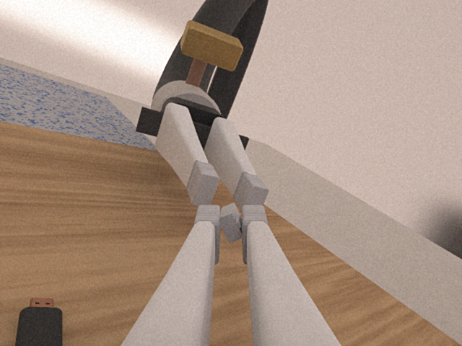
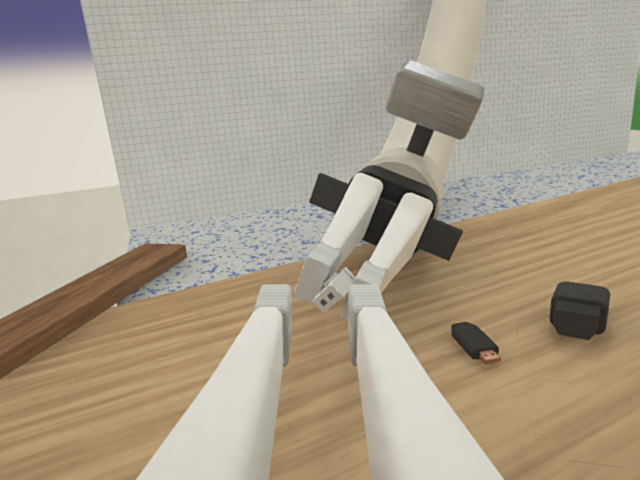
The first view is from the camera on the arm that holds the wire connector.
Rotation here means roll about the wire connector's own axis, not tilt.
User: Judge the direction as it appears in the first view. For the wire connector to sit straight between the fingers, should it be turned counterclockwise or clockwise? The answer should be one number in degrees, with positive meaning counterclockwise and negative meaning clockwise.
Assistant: -24
